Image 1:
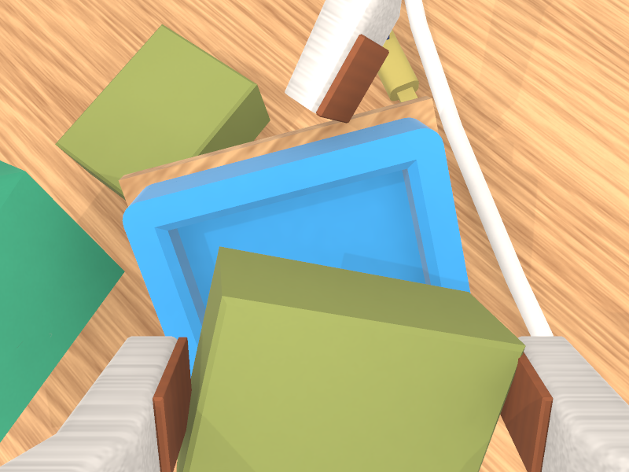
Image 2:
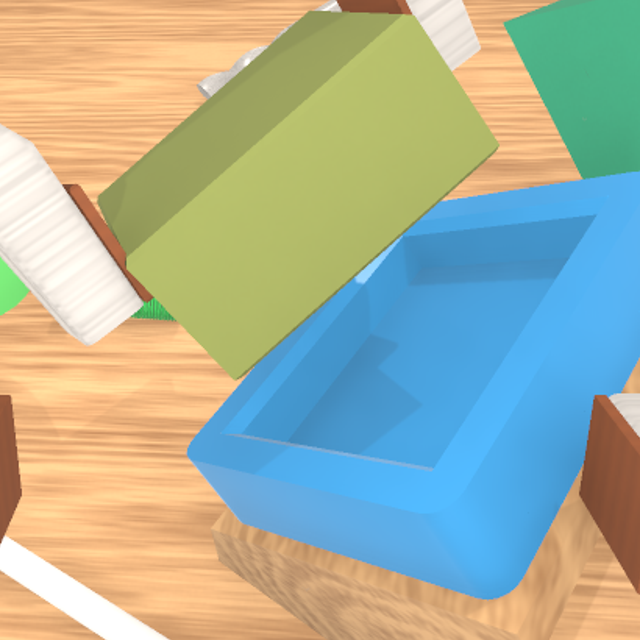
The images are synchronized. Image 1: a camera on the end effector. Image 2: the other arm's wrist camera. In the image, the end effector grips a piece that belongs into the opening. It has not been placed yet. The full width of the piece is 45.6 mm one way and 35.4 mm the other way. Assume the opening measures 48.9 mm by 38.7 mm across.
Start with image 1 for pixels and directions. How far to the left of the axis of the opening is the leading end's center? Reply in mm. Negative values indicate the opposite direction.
-0.8

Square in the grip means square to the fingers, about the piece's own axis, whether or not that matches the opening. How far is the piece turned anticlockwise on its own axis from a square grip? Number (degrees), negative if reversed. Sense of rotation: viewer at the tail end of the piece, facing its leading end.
-14.2

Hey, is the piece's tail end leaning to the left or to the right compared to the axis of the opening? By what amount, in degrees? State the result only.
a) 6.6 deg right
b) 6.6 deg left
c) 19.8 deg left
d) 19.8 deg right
a

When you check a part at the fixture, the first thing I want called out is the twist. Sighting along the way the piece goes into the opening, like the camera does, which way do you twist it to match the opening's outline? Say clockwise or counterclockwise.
counterclockwise

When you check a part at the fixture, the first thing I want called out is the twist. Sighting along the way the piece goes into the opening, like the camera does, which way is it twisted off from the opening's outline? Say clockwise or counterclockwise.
clockwise

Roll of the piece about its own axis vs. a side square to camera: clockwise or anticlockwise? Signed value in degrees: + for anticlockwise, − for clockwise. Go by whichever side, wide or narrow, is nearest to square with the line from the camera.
-32.6

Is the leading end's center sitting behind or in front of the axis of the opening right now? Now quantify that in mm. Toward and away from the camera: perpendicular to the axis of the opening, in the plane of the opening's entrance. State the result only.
Behind, 6.0 mm

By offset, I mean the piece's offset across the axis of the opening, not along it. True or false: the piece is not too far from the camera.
False
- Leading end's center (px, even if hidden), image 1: [324, 358]
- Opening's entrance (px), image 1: [311, 290]
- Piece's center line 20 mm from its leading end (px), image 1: [348, 424]
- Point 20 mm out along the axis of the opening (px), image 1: [317, 337]
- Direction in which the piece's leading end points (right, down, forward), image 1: [-0.17, -0.30, 0.94]
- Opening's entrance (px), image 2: [409, 318]
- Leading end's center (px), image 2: [323, 231]
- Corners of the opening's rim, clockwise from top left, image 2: [397, 229], [593, 204], [427, 457], [234, 426]
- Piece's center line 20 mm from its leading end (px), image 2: [240, 129]
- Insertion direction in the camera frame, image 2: [0.54, 0.77, 0.34]
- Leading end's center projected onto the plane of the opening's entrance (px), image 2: [380, 318]
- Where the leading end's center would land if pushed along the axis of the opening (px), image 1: [318, 315]

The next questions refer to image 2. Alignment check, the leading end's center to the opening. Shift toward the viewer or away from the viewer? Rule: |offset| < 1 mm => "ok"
Toward

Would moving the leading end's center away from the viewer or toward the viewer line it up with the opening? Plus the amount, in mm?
Toward, 4.8 mm
